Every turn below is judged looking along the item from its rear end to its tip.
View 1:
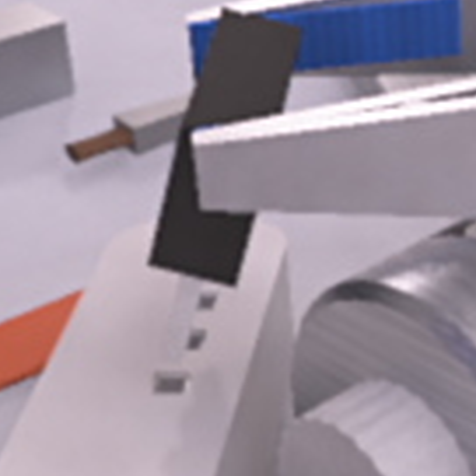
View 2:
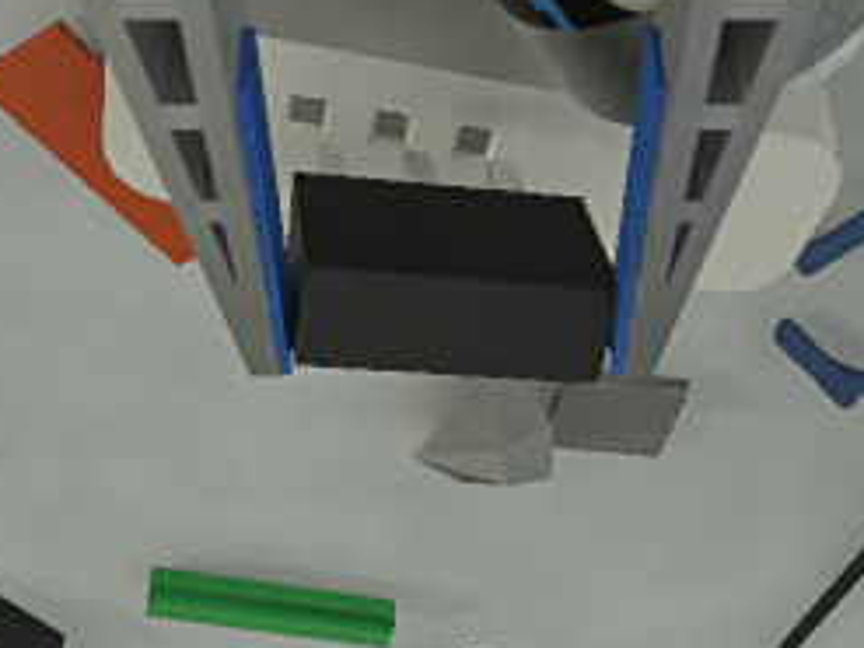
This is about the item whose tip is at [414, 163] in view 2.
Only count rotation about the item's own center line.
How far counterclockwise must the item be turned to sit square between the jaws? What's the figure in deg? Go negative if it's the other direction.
+9
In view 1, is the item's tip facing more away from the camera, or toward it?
Away
